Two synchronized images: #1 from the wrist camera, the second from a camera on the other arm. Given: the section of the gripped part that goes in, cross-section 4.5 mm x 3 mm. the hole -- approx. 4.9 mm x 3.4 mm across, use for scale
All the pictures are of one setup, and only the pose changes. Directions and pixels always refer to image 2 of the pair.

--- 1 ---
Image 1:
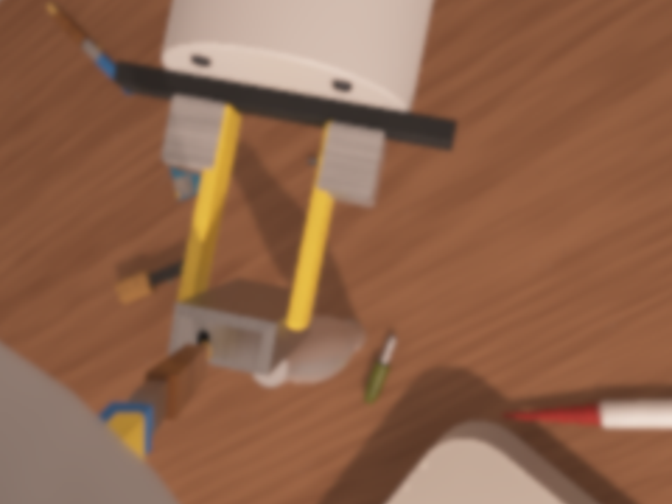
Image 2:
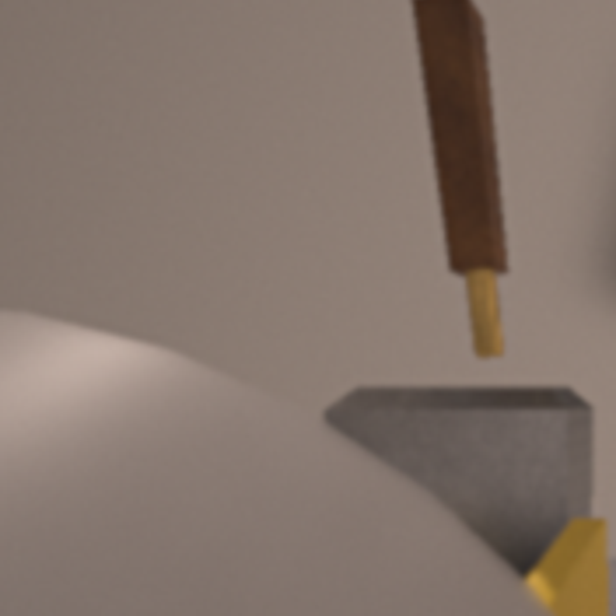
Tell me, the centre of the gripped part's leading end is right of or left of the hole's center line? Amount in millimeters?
left, 1 mm
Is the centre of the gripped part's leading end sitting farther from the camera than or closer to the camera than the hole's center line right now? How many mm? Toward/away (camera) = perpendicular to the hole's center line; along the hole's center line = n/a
farther, 2 mm
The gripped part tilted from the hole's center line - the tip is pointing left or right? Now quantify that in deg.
right, 7.1°
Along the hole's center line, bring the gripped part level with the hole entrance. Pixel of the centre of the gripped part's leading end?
[489, 386]
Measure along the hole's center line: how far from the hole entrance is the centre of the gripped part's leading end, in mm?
3 mm

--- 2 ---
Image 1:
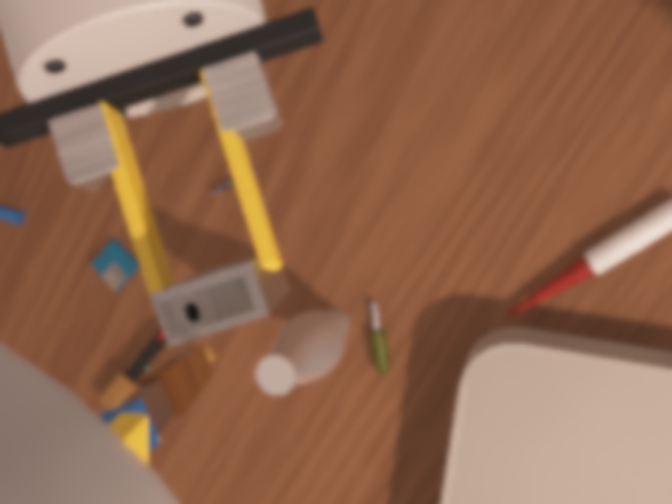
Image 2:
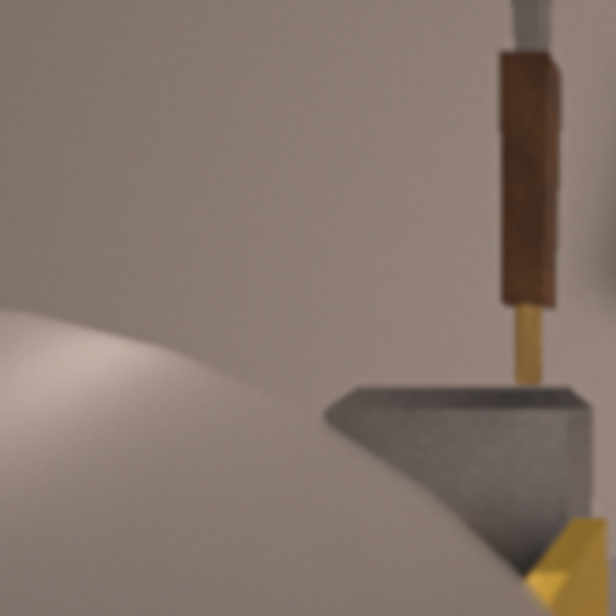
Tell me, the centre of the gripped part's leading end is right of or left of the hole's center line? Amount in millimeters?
right, 3 mm
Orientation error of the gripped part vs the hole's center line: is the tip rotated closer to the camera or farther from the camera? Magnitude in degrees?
0.0°
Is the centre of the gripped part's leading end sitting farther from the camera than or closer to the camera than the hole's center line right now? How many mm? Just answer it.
farther, 10 mm
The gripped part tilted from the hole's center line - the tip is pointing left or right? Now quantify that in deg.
0.0°
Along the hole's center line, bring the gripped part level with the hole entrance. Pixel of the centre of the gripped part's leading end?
[528, 386]
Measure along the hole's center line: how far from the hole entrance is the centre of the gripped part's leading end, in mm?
0 mm

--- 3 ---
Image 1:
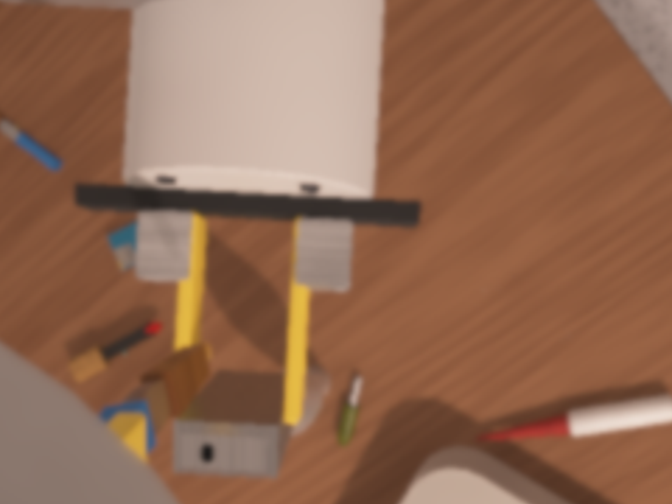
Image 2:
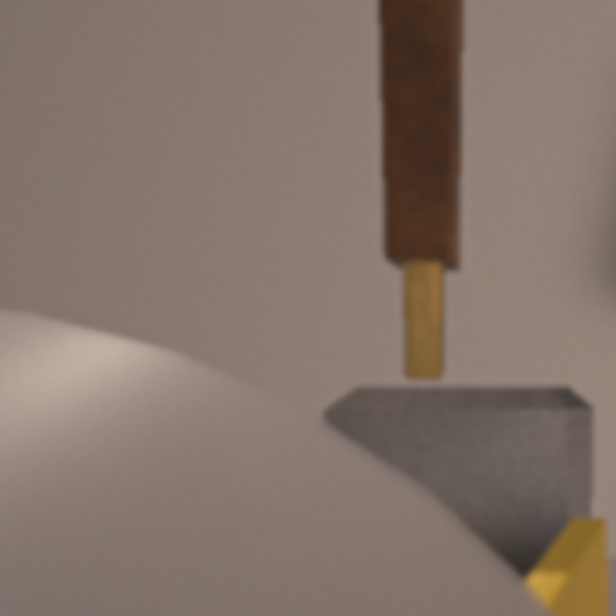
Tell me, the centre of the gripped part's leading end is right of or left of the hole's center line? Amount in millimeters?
left, 7 mm
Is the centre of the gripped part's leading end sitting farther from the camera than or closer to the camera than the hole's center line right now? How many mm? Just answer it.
closer, 24 mm
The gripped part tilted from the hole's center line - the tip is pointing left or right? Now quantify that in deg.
right, 1.0°
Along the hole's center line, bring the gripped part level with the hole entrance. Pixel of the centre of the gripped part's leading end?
[424, 386]
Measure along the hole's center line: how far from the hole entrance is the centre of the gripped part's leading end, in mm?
1 mm

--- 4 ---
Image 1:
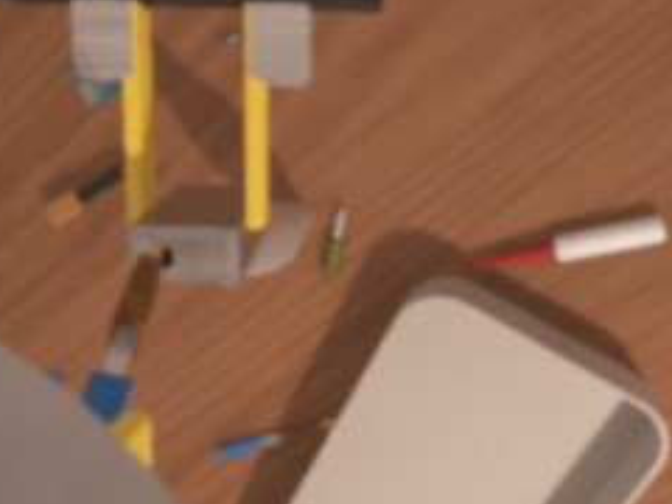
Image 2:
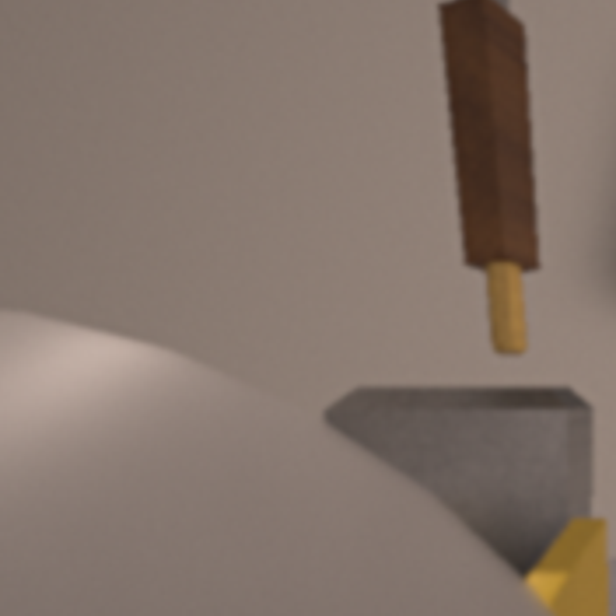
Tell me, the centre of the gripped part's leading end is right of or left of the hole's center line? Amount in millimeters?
right, 1 mm
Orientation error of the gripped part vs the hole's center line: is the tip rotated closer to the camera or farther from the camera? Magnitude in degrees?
closer, 8.8°
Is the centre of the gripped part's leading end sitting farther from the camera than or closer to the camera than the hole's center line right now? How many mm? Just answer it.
closer, 3 mm
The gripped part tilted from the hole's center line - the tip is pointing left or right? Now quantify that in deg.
right, 4.9°
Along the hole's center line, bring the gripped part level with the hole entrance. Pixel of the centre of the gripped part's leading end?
[509, 386]
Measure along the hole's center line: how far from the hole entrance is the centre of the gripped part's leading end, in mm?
4 mm
